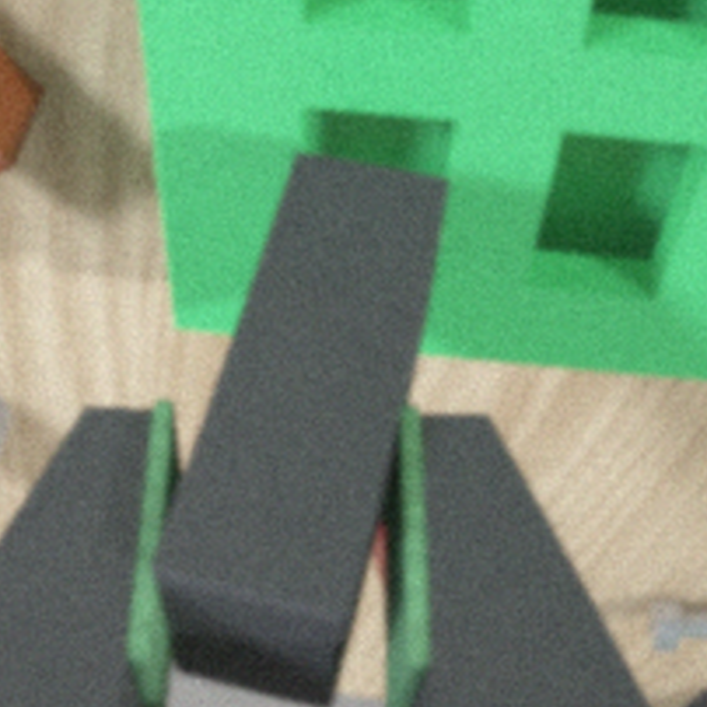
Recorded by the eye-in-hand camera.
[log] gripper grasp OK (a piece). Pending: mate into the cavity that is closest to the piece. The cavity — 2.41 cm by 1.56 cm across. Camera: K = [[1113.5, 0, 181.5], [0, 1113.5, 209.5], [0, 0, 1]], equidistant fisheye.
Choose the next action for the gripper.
Swing the piece's tail end 7° to the right, pivoting on its tip. Move the piece 2.6 mm away from the viewer. Then push it straight in.
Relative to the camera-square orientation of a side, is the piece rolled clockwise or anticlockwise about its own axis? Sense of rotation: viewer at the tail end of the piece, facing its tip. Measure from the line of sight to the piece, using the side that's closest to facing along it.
Anticlockwise
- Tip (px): [367, 241]
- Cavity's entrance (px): [373, 198]
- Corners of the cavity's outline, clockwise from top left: [301, 106], [459, 120], [434, 278], [298, 265]
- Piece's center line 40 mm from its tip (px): [259, 615]
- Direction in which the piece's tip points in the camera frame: [0.30, -0.72, 0.63]
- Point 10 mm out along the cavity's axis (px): [365, 270]
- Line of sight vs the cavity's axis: 46°
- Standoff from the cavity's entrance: 8.4 mm
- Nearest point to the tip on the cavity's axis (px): [367, 258]
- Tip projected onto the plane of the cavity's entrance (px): [373, 181]
